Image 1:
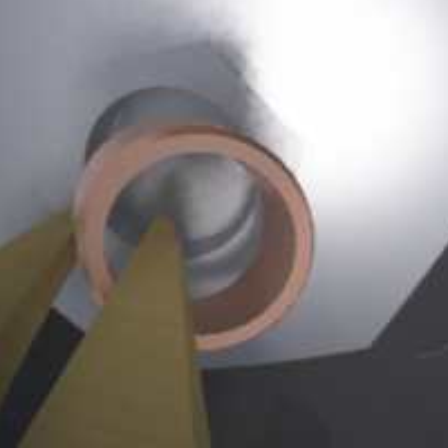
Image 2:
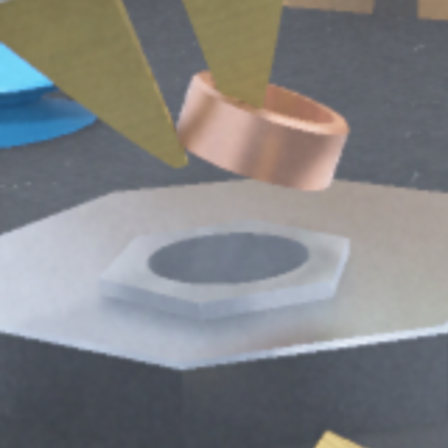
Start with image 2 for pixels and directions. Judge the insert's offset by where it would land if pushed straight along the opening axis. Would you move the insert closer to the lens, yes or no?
No

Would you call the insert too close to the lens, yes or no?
Yes

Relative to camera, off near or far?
Near

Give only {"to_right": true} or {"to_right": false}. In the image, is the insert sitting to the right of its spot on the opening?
{"to_right": true}

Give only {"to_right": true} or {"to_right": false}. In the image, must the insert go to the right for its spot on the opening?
{"to_right": false}

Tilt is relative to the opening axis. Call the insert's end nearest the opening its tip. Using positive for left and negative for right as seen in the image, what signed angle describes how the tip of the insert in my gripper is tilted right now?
21°

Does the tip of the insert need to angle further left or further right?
Further right

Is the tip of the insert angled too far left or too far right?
Too far left
